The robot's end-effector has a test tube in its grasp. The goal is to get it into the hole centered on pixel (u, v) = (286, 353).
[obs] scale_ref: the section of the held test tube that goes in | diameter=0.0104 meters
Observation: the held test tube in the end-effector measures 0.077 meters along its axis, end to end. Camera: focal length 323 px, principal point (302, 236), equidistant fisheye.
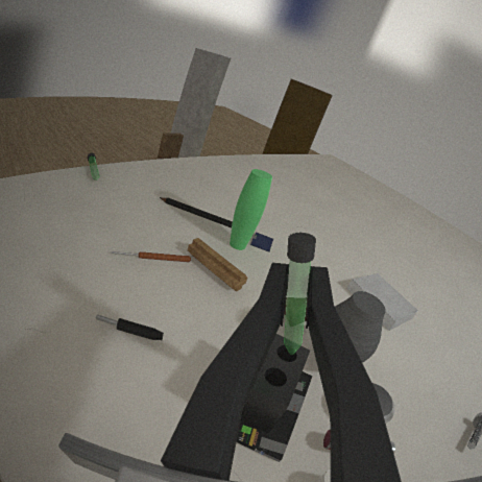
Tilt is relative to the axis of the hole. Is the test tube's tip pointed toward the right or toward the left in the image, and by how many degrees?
Toward the right, 16°

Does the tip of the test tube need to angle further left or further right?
Further left

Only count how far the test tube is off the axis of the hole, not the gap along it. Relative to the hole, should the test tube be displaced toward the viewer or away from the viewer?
Away from the viewer

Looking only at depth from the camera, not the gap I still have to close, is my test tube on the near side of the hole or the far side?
It's on the near side.
